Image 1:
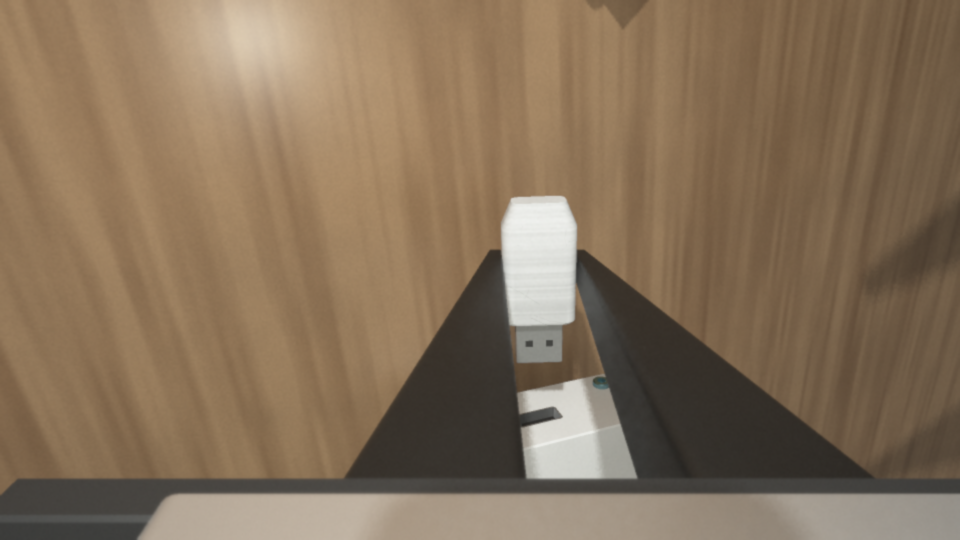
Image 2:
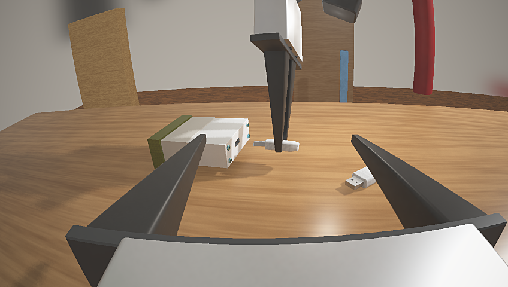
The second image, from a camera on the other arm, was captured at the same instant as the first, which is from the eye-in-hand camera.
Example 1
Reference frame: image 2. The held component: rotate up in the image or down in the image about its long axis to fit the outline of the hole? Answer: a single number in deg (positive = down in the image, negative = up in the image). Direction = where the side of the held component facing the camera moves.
20
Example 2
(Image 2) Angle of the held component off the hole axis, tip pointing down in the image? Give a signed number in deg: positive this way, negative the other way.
-1
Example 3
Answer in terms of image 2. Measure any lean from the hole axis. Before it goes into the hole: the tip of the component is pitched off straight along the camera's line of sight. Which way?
Toward the lens
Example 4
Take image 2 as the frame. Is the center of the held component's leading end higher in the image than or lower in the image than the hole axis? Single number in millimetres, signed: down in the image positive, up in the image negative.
-0.1
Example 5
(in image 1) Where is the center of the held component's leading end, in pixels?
(538, 358)
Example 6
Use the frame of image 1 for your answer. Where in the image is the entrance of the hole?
(537, 416)
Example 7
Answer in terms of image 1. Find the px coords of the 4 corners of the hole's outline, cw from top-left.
(513, 416), (553, 407), (561, 417), (520, 427)
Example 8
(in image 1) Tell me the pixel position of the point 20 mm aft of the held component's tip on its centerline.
(538, 289)
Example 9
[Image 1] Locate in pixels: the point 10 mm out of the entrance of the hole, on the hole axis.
(538, 386)
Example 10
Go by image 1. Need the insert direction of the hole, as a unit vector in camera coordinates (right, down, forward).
[0.01, 0.93, 0.37]
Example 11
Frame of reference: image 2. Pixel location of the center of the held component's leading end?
(255, 143)
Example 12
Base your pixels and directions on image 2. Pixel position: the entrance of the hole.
(237, 142)
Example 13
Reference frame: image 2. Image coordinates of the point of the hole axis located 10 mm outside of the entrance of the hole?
(246, 142)
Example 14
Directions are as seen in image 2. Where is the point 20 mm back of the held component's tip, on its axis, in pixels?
(274, 144)
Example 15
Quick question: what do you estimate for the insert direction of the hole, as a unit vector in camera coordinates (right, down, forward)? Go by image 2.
[-0.96, -0.06, 0.28]
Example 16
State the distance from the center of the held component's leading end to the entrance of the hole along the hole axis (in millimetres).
18.7
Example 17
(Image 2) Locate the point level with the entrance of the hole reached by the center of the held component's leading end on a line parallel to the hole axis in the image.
(237, 142)
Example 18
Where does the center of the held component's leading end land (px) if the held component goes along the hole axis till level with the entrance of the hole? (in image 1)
(536, 417)
